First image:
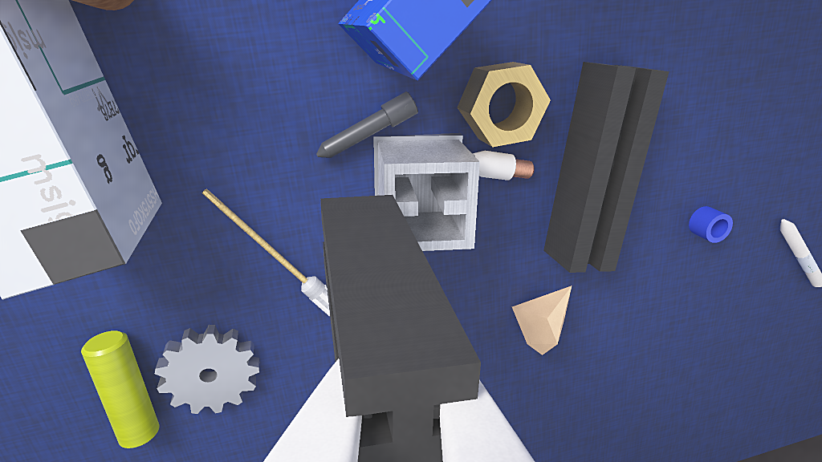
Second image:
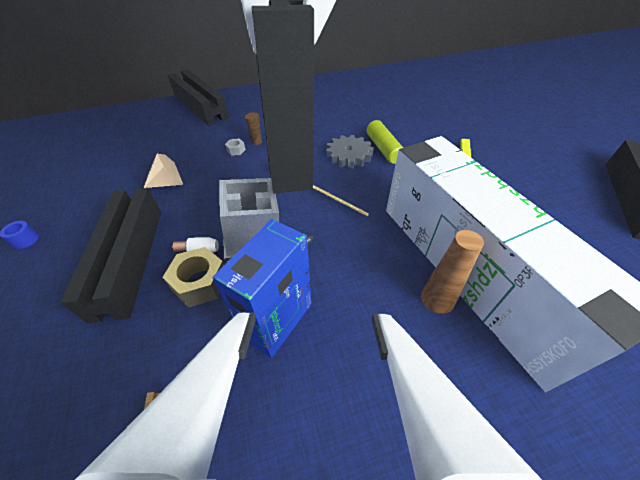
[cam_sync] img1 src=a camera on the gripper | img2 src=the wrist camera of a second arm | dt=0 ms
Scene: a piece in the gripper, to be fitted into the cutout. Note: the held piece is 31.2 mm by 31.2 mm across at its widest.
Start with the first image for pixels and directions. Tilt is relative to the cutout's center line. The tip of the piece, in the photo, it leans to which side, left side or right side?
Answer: left
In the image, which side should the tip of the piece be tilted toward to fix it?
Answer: Right
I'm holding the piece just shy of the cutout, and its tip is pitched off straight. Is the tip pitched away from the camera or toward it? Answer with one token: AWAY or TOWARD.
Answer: TOWARD
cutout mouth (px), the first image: (431, 208)
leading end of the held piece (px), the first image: (357, 229)
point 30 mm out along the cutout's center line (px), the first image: (442, 233)
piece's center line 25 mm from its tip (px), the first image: (365, 254)
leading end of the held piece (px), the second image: (290, 179)
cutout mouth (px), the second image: (248, 195)
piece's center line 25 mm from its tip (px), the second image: (288, 152)
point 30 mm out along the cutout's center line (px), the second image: (245, 164)
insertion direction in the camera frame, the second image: [-0.11, 0.67, 0.74]
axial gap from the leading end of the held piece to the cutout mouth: 10.8 mm
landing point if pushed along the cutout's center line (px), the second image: (289, 189)
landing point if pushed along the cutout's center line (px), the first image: (357, 220)
